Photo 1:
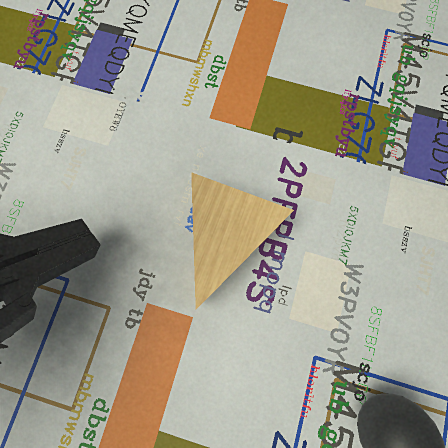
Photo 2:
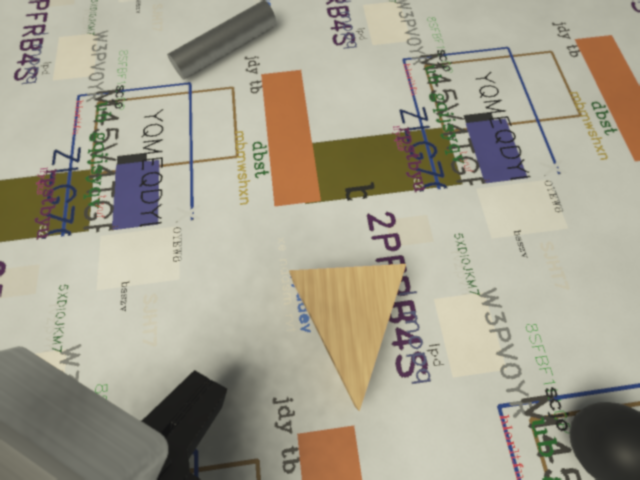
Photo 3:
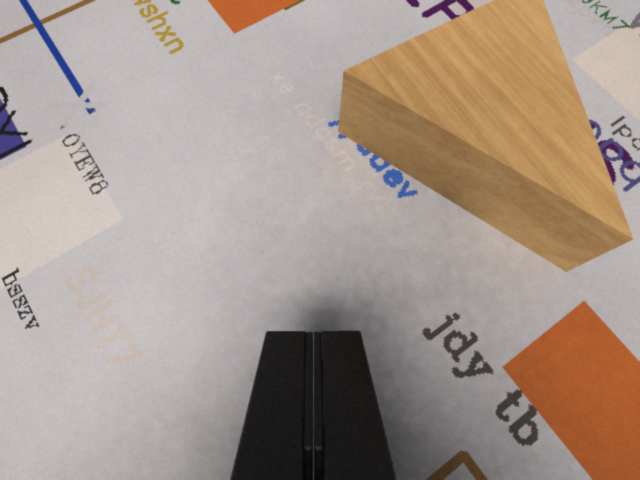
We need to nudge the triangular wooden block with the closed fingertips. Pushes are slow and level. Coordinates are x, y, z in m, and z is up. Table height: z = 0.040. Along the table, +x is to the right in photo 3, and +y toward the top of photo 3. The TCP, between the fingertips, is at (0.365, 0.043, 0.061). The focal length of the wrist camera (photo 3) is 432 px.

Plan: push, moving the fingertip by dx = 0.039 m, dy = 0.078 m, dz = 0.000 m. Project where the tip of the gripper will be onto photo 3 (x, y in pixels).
(456, 69)

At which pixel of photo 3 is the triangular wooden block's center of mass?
(480, 118)

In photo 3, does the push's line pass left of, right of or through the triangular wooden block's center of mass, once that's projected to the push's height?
Left of it

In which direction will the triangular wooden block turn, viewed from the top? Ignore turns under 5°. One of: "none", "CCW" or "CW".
CW
